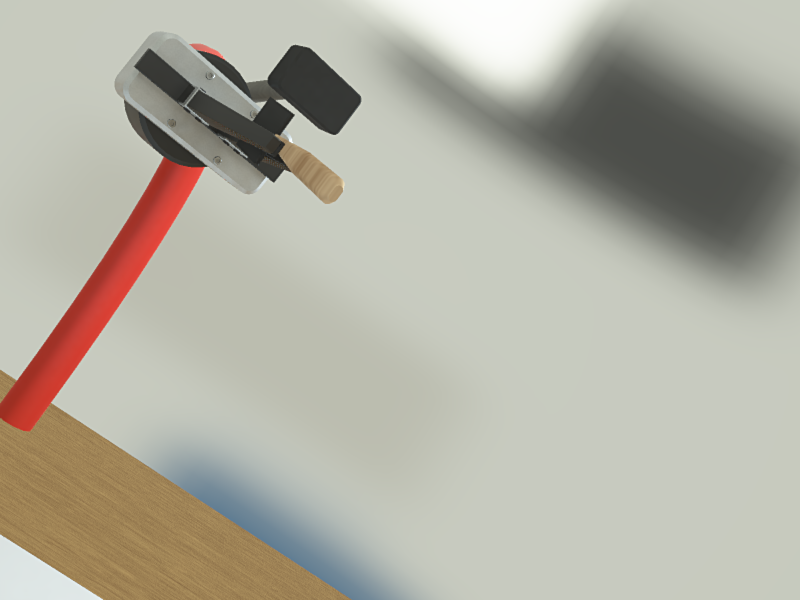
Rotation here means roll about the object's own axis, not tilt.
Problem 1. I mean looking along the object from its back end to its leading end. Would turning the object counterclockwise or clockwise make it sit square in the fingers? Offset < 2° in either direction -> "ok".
Counterclockwise
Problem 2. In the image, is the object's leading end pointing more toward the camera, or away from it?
Toward
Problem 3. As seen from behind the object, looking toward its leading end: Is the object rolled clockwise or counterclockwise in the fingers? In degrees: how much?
Clockwise, 4.4°
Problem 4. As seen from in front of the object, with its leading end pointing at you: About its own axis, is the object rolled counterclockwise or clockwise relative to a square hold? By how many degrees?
Counterclockwise, 4.4°
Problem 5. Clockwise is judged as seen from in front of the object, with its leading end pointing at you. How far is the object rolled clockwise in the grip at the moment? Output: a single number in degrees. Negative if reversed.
-4.4
